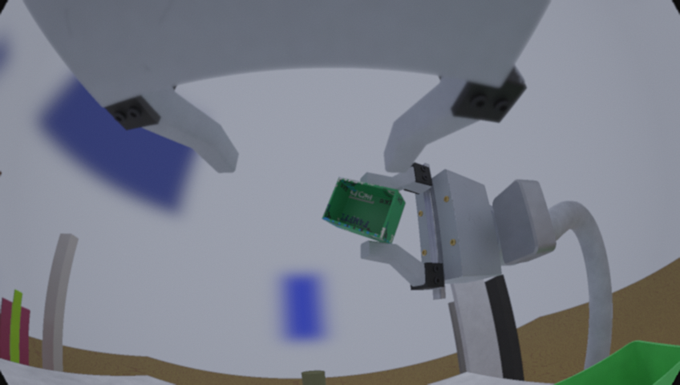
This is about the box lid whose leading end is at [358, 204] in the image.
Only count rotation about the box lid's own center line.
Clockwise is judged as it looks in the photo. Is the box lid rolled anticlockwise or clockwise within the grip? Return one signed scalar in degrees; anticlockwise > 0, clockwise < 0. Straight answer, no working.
-24
